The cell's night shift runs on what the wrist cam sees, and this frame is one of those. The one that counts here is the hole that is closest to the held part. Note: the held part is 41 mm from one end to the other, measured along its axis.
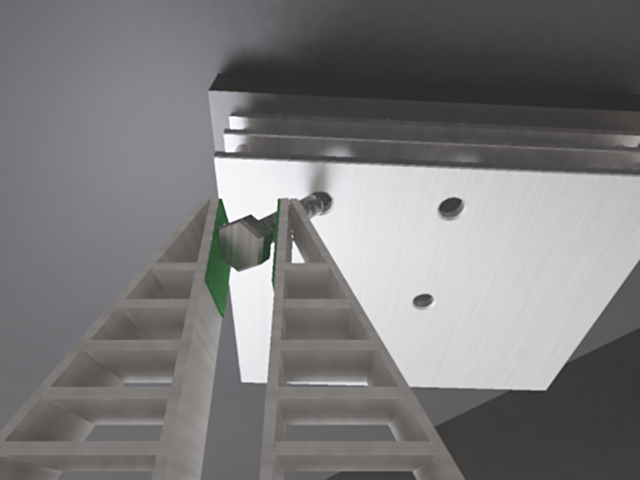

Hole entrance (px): x=319, y=203
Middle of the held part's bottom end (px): x=312, y=205
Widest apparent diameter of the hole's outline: 26 px
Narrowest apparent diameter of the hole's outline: 21 px
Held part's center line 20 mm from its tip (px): x=283, y=221
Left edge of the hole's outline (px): x=307, y=203
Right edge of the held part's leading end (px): x=323, y=206
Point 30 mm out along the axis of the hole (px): x=319, y=279
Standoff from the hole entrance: 3.5 mm
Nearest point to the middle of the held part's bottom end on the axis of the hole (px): x=319, y=210
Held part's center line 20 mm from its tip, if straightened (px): x=311, y=254
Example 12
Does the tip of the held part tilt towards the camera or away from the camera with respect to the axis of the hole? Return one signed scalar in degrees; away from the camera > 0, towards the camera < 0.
23
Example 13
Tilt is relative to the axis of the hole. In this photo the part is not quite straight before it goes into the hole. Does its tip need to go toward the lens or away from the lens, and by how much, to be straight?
Toward the lens, 23°
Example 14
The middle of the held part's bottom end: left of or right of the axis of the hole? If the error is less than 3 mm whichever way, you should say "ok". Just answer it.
ok
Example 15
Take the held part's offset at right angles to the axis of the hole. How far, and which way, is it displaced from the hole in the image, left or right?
1.9 mm left
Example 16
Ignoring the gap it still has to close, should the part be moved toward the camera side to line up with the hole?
No
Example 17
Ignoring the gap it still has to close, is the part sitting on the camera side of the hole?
Yes
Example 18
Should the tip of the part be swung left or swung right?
It should be swung left.
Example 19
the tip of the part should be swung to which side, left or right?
left
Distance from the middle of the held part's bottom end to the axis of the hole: 2.6 mm
